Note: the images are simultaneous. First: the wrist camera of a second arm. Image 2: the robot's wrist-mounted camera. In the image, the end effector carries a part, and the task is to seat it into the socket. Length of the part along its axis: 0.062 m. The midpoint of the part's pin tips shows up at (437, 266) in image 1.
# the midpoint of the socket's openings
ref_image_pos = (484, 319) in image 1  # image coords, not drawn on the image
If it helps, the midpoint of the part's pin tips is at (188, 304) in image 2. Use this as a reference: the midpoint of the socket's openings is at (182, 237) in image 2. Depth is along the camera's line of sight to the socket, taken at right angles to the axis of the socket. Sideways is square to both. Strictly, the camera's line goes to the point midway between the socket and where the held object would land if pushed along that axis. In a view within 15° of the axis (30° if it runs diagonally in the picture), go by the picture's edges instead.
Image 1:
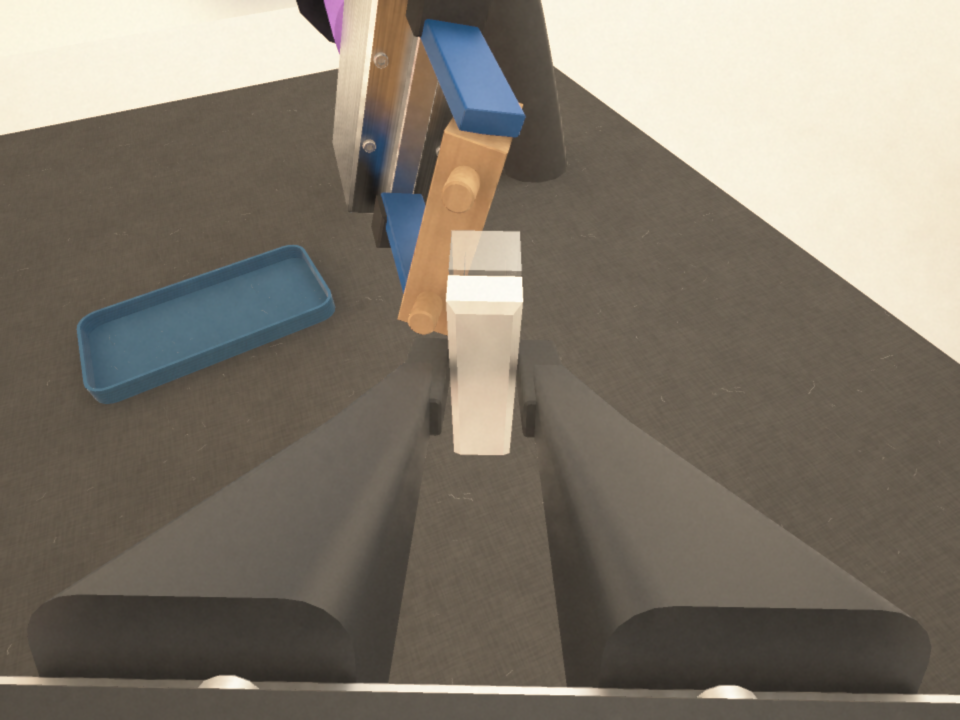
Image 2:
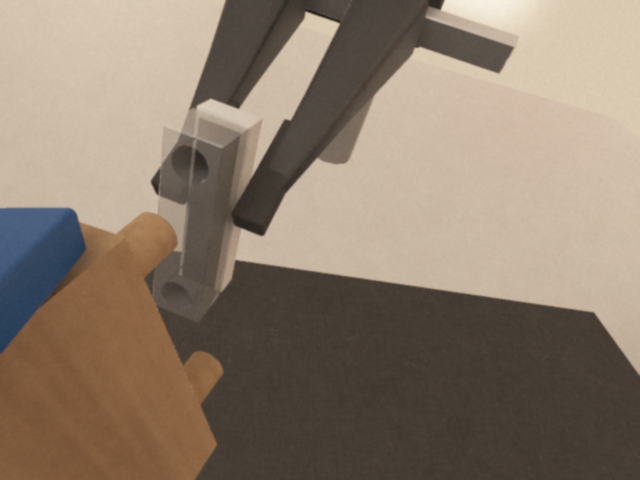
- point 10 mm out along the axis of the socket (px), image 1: (484, 292)
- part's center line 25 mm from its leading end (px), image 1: (453, 227)
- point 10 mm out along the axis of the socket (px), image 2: (159, 258)
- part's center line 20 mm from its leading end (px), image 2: (119, 381)
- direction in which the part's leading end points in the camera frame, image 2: [0.44, -0.60, 0.67]
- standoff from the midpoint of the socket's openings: 19.9 mm
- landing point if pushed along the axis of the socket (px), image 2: (229, 254)
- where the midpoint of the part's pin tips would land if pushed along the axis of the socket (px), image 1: (432, 317)

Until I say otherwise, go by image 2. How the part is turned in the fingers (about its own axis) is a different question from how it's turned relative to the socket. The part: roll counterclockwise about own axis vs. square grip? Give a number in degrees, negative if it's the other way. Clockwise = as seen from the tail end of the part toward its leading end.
-1.3

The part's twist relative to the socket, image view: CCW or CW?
CCW

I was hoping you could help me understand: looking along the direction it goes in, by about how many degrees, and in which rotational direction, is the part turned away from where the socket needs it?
15.2° counterclockwise

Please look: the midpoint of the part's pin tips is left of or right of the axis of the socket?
right

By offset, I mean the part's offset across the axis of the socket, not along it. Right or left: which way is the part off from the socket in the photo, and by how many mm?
Right, 11.6 mm

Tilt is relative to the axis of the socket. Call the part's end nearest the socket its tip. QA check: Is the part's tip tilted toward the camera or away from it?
The tip is tilted 13.9° toward the camera.

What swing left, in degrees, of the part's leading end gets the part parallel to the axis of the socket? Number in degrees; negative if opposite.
1.3

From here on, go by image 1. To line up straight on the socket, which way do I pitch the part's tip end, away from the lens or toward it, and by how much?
Away from the lens, 11.5°

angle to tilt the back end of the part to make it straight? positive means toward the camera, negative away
+11.5°

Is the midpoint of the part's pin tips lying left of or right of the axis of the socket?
left
